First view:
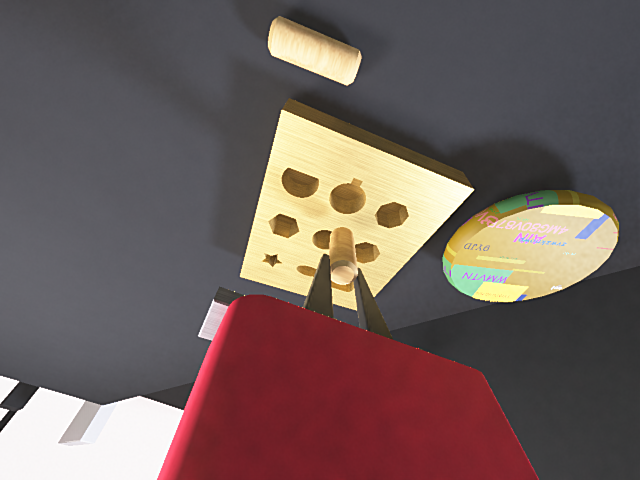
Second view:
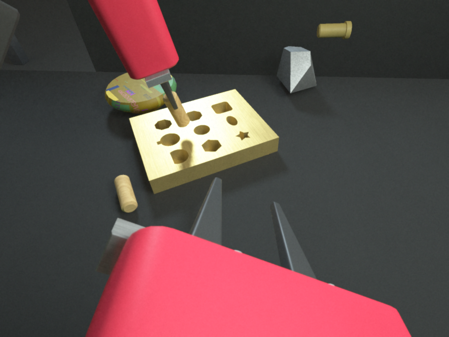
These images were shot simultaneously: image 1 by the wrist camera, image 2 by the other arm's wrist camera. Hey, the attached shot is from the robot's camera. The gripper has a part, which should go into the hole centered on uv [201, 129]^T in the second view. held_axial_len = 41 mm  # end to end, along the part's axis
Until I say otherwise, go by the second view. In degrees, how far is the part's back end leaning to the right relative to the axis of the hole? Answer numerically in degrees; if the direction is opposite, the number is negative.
-13
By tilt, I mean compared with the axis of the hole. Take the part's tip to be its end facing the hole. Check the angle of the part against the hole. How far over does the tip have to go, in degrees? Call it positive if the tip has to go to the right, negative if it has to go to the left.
-13°
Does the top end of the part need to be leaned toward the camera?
No
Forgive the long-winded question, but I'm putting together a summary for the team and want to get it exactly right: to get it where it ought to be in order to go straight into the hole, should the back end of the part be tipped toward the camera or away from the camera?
Away
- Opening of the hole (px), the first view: [325, 240]
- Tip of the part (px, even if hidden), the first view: [341, 236]
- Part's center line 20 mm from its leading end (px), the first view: [342, 252]
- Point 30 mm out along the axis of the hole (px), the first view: [321, 273]
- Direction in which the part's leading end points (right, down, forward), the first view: [0.06, -0.47, 0.88]
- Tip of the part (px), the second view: [184, 123]
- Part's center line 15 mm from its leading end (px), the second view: [179, 114]
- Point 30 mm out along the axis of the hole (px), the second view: [198, 107]
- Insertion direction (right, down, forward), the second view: [0.06, 0.70, 0.72]
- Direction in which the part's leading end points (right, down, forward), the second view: [0.25, 0.55, 0.80]
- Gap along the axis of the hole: 10.9 mm
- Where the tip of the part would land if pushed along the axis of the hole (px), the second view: [185, 131]
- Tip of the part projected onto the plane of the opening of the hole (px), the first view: [342, 225]
